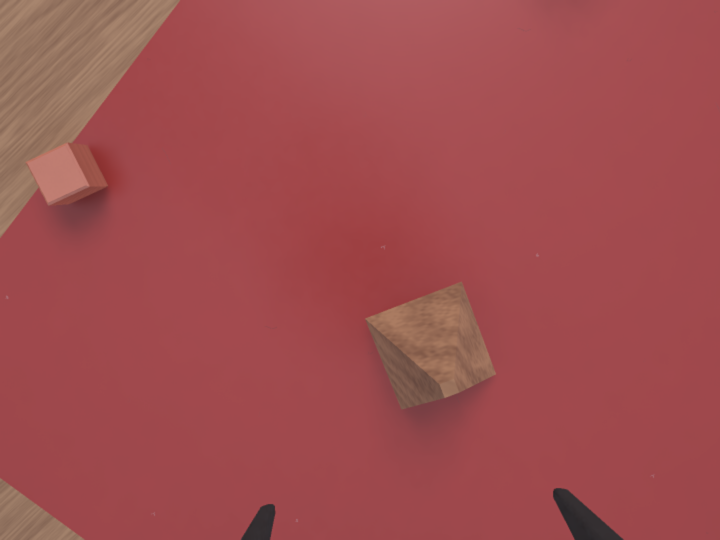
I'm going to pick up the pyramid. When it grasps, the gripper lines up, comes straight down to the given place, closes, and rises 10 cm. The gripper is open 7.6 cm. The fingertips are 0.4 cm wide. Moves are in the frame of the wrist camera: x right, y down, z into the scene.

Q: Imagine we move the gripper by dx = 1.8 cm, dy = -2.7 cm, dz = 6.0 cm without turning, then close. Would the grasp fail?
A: Yes

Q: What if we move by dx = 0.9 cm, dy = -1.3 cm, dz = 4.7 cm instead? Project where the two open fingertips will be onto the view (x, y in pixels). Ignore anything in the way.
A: [319, 418] and [532, 406]

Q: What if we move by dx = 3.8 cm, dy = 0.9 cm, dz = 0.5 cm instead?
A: [412, 534] and [681, 520]

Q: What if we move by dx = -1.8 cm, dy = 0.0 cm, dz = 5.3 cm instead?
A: [247, 448] and [454, 437]

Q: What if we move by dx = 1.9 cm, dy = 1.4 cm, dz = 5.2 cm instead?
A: [348, 487] and [556, 475]

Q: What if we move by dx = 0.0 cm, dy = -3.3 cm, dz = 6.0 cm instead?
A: [298, 354] and [499, 343]

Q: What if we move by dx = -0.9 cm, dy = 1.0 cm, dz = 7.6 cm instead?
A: [281, 456] and [468, 446]
